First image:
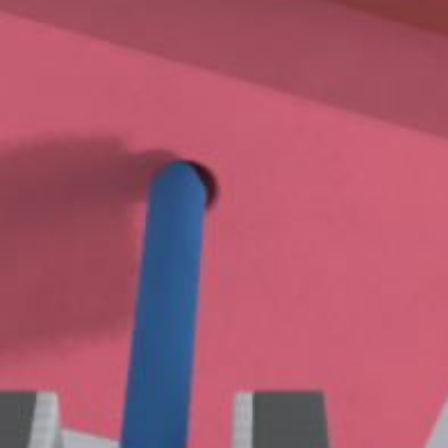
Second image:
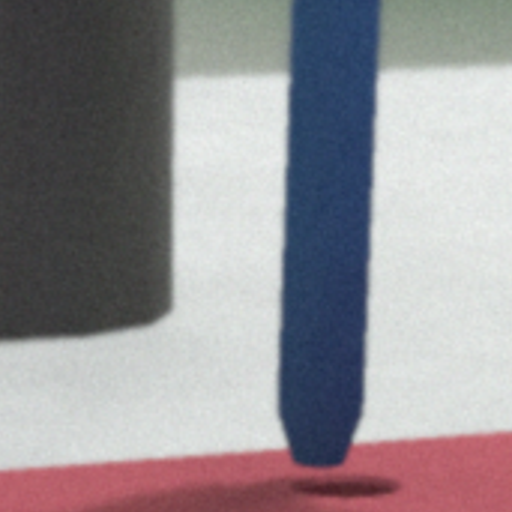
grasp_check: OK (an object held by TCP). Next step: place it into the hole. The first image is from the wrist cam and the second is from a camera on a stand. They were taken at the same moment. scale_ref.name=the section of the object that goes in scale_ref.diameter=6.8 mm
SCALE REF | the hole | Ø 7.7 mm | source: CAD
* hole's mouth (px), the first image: [185, 189]
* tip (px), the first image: [179, 176]
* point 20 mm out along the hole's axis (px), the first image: [175, 280]
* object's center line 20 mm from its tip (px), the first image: [169, 274]
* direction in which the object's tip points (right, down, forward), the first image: [0.00, -0.70, 0.72]
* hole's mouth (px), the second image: [346, 485]
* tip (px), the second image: [318, 461]
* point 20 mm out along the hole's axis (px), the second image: [349, 231]
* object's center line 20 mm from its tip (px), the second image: [328, 210]
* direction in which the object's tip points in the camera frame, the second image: [-0.06, 0.98, 0.20]
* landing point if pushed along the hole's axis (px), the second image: [318, 480]
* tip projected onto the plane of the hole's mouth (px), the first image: [179, 169]

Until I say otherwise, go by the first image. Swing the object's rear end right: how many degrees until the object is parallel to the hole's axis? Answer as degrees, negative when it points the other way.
0

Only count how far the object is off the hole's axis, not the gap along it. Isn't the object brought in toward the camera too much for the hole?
Yes

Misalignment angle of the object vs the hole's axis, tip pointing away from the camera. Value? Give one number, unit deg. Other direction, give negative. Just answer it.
-3

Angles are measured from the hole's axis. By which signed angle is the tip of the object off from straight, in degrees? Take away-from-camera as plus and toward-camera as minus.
-3°

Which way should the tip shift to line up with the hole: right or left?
right
